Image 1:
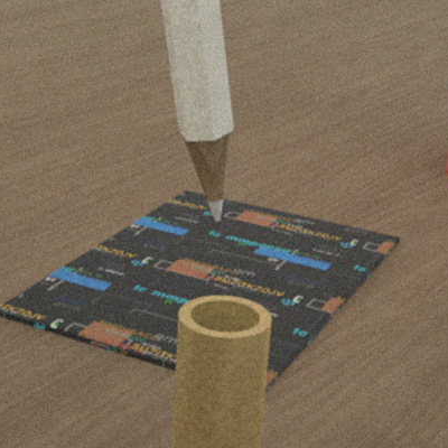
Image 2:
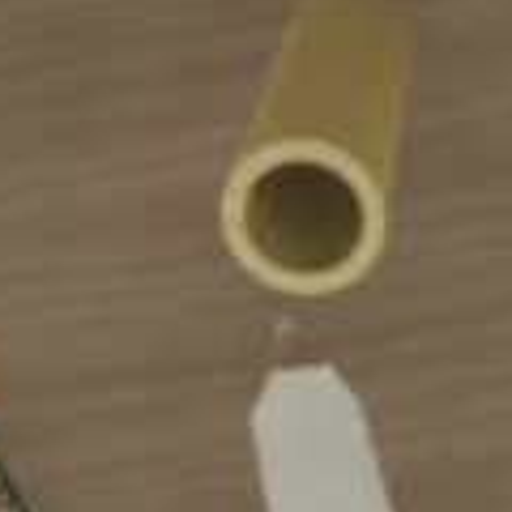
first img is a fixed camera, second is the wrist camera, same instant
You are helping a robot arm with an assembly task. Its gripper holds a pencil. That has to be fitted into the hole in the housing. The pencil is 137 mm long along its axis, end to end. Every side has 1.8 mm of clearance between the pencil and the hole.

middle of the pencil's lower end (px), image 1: (217,219)
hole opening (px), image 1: (225,315)
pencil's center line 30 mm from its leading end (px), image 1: (199,80)
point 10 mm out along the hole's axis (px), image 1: (228,272)
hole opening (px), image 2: (303,218)
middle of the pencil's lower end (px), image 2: (284,322)
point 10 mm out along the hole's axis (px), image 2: (295,251)
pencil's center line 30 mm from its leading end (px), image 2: (317,460)
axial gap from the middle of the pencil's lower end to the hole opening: 20.0 mm
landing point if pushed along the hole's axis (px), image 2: (302,252)
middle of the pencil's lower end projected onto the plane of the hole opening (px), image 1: (211,308)
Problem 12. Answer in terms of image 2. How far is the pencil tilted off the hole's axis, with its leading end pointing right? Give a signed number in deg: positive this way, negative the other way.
-12
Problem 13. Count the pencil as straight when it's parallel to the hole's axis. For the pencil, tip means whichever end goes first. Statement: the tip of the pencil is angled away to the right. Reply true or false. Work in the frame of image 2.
false
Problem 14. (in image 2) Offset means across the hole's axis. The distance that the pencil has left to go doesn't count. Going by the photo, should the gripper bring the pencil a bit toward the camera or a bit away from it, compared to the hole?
A bit toward the camera, 4.2 mm.
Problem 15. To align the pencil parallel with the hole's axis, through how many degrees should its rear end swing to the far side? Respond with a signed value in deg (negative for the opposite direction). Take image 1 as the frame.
8
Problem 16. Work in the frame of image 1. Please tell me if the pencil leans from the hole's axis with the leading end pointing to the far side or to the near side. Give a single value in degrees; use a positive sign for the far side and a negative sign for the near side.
8
